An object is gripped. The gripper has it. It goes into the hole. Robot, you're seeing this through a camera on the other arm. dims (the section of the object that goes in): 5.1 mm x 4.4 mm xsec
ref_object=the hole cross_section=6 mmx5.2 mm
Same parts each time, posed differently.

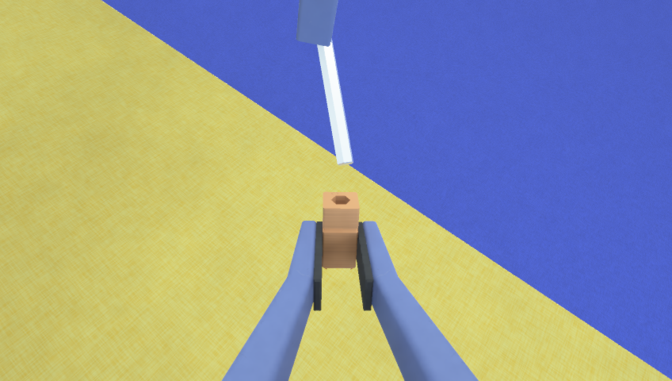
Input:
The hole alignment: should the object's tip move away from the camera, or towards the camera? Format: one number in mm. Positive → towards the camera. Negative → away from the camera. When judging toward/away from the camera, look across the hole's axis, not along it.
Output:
3
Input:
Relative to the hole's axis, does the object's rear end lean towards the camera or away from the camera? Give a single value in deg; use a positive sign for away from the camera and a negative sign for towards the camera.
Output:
31.9
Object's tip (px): (345, 164)
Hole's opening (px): (340, 199)

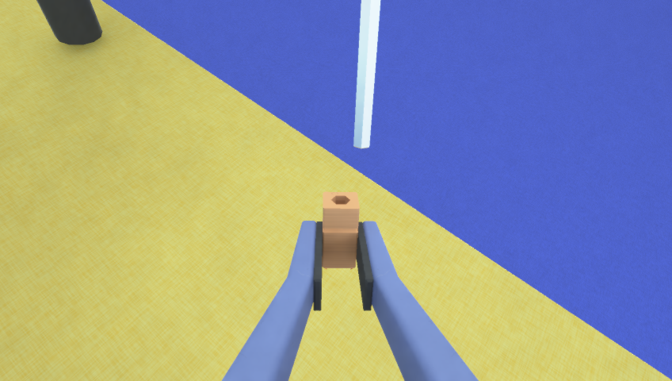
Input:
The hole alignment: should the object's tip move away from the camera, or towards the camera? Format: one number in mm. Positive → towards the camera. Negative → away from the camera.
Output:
1
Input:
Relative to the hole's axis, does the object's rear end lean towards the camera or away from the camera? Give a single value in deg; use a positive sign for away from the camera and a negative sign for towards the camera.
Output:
0.0
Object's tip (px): (361, 145)
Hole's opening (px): (340, 199)

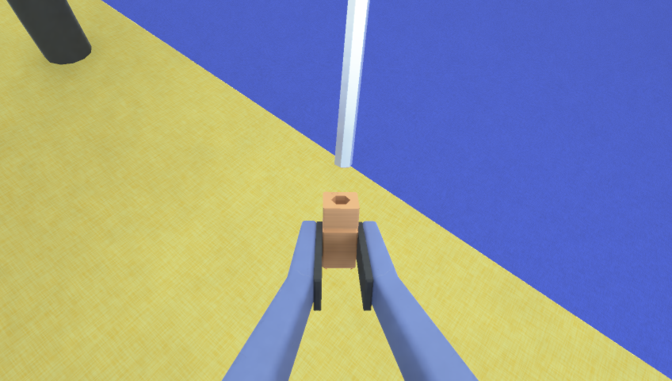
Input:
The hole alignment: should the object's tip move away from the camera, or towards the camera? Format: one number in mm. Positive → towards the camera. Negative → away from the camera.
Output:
-3
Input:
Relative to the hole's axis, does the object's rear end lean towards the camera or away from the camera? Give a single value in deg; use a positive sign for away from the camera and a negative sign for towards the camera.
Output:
1.8
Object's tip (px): (343, 165)
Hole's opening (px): (340, 199)

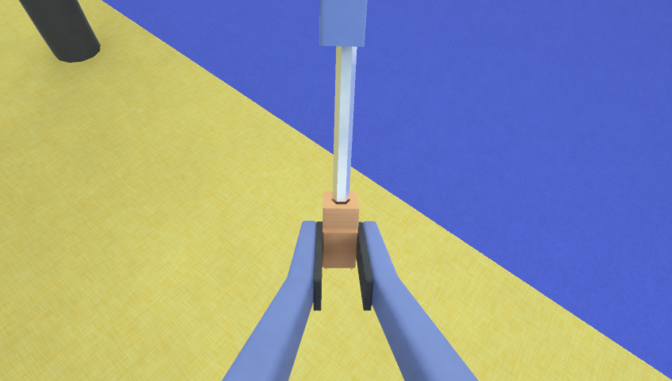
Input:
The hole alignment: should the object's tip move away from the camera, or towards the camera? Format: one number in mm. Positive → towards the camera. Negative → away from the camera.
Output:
0
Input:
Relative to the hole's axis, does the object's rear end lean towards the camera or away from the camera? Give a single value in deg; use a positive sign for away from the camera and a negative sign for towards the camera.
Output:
0.0
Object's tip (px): (340, 198)
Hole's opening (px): (340, 199)
